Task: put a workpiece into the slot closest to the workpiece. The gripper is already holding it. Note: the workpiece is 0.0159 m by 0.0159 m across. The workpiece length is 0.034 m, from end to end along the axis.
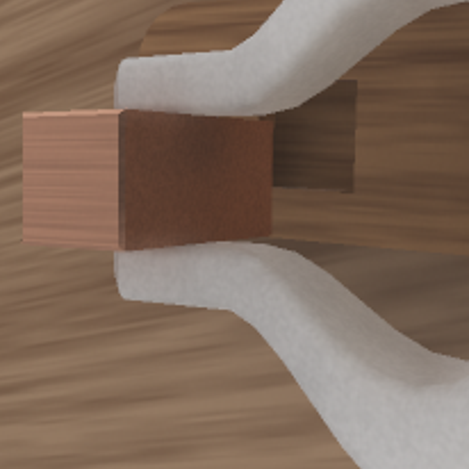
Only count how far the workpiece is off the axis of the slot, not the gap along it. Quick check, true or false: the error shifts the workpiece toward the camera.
True

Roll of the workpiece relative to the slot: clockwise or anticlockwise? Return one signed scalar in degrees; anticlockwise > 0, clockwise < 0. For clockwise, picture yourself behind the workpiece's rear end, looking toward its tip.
2

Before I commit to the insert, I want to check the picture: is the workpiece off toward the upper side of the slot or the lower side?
It's off toward the lower side in the picture.

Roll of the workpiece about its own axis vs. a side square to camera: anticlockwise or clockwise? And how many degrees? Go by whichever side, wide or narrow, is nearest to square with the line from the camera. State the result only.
1° clockwise

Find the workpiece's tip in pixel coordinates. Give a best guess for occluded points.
(226, 178)

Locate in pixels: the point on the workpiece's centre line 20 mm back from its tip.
(141, 178)

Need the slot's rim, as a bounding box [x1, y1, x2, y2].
[256, 79, 357, 192]

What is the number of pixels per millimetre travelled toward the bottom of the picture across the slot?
6.0

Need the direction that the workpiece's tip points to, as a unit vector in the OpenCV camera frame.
[0.57, 0.01, 0.82]

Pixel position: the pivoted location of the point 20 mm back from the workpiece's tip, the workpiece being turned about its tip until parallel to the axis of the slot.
(141, 179)

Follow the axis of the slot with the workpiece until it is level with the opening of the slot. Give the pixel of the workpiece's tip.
(309, 176)

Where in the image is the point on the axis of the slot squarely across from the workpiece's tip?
(221, 130)

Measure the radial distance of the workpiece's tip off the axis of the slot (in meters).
0.0070
